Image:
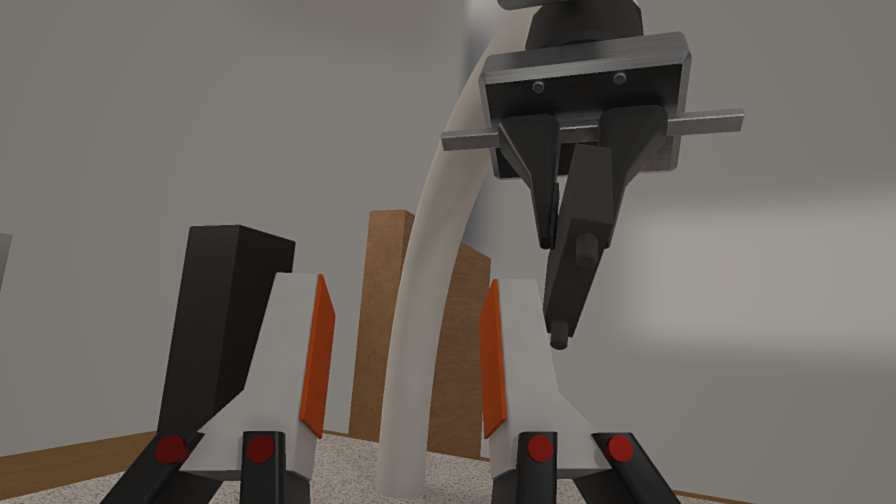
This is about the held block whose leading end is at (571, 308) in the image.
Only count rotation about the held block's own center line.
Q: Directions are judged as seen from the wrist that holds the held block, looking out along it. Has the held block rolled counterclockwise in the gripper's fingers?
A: Yes
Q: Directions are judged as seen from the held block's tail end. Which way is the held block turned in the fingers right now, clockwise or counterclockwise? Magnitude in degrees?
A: 13 degrees counterclockwise
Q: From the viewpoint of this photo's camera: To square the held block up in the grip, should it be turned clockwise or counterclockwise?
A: Counterclockwise
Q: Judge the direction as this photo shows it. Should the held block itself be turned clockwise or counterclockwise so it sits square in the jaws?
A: Counterclockwise
